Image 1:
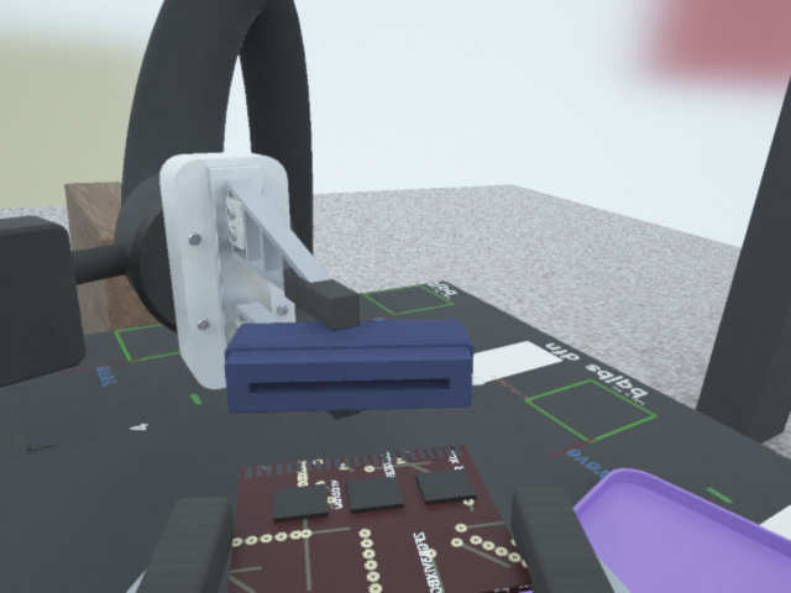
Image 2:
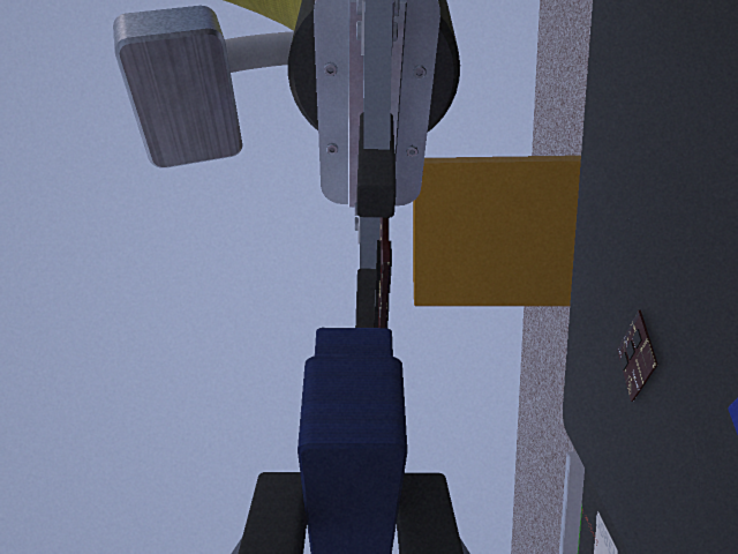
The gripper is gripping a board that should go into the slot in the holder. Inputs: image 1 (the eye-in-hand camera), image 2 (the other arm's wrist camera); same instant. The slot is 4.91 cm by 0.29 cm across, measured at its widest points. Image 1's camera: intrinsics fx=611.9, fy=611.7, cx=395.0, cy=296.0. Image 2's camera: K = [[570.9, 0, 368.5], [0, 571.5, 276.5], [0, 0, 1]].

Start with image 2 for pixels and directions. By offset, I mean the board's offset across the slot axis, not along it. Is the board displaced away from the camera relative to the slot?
Yes
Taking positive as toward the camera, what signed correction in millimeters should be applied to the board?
+2 mm
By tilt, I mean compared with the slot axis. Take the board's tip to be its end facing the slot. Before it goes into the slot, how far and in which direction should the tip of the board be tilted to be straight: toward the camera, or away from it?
8° away from the camera
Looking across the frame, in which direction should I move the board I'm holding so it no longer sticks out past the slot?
To the left.
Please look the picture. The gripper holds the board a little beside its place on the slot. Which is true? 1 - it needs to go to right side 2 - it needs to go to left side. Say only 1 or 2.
2
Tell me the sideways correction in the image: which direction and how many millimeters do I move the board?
Left, 7 mm
